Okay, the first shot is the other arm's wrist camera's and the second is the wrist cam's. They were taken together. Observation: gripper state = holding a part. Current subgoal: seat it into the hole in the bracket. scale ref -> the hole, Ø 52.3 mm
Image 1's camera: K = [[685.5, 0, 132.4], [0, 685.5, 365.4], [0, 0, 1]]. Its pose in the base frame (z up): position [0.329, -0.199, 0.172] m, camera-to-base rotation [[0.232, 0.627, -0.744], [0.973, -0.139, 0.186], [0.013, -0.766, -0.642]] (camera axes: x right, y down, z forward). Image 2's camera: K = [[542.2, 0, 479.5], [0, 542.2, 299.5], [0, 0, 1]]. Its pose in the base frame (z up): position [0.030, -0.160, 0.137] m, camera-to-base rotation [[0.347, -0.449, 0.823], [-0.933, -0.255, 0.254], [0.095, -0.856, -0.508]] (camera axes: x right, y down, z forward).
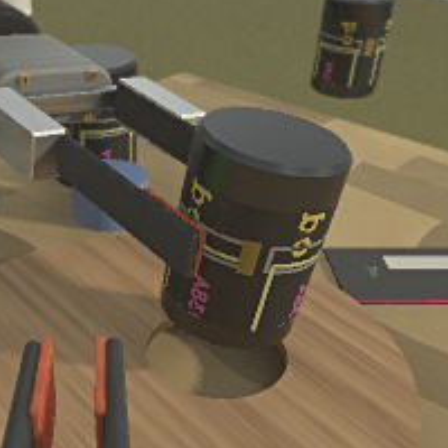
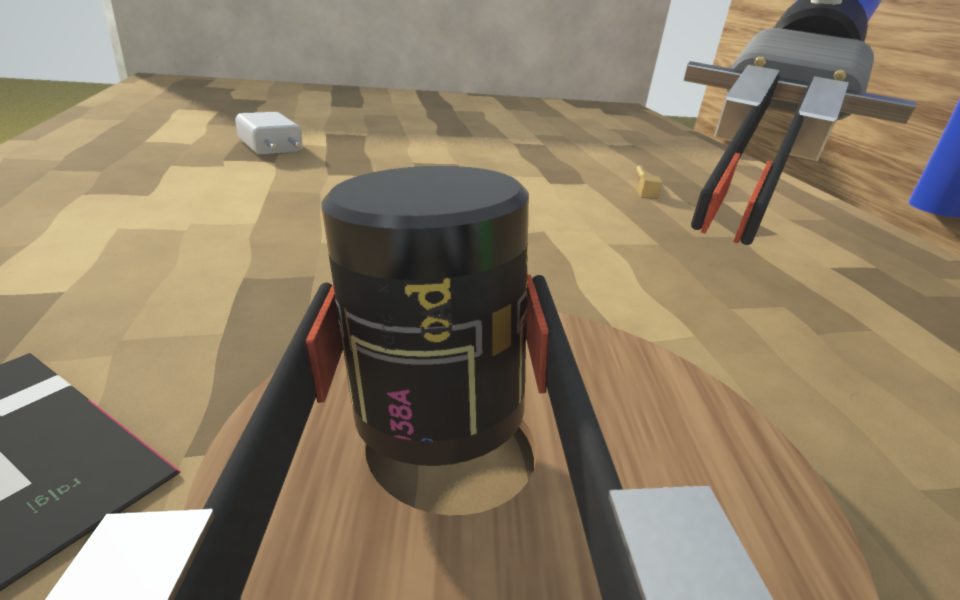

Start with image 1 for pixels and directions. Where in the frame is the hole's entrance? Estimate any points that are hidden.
[216, 351]
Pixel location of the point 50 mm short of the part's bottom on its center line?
[262, 182]
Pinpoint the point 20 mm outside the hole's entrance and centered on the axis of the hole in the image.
[221, 306]
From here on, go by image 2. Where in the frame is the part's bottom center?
[440, 410]
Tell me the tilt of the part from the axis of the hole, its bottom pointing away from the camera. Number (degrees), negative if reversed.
-4
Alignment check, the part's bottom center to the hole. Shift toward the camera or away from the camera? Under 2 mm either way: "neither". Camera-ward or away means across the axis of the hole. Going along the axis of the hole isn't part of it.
away
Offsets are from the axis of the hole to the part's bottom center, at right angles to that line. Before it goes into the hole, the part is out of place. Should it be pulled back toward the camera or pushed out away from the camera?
Pushed out
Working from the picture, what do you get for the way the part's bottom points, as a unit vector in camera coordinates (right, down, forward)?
[0.02, 0.90, 0.44]
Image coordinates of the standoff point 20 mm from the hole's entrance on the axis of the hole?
[456, 392]
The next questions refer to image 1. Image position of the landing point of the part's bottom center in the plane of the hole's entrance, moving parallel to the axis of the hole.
[220, 343]
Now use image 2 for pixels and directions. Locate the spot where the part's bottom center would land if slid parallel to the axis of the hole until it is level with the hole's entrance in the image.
[437, 447]
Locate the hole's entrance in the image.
[451, 442]
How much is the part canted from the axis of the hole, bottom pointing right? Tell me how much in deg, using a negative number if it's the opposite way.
7
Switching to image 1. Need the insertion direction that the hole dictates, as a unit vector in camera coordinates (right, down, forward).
[-0.01, 0.77, 0.64]
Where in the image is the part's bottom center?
[224, 311]
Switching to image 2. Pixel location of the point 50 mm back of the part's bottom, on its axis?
[429, 248]
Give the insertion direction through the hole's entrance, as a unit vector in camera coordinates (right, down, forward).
[-0.10, 0.86, 0.51]
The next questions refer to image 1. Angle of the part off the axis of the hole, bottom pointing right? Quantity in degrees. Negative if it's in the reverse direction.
-8
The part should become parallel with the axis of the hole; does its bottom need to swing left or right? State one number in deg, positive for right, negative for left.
8
